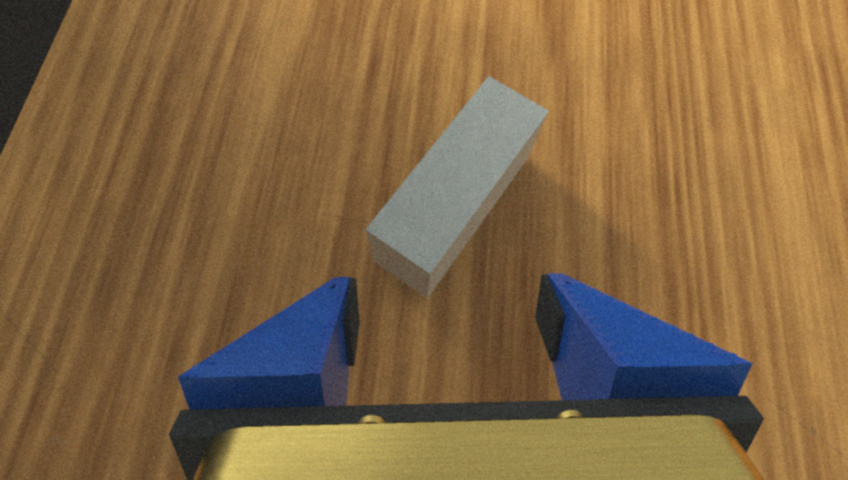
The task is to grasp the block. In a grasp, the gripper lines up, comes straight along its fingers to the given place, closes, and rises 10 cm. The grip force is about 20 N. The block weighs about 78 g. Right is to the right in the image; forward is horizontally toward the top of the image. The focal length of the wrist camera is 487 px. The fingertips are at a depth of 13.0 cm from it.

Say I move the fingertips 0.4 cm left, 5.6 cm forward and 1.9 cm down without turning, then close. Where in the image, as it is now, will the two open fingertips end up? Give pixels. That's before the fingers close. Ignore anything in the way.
(359, 149) and (499, 148)

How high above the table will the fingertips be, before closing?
5.3 cm

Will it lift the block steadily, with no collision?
No.

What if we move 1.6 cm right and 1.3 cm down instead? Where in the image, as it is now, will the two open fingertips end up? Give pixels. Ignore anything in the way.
(419, 309) and (582, 306)

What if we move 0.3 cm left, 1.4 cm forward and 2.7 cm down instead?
(358, 274) and (504, 271)
